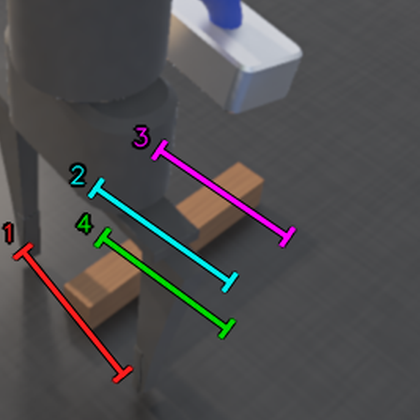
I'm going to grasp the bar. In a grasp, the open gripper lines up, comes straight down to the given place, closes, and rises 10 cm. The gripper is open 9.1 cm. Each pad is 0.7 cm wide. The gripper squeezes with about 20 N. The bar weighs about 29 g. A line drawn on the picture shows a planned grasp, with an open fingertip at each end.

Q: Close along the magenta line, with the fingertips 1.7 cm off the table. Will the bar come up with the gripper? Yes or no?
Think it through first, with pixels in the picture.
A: Open fingertips: [159, 150] and [287, 237]
Way in: clear.
The fingers overlap it by 0.3 cm from their tips.
Width at the pads: 1.8 cm
Once gripped, the pads press on it head-on.
Weight: about 29 g
Center of mass: [168, 242], 4.3 cm horizontally from the middle of where it's gripped
The pads can hold that.
Answer: Yes
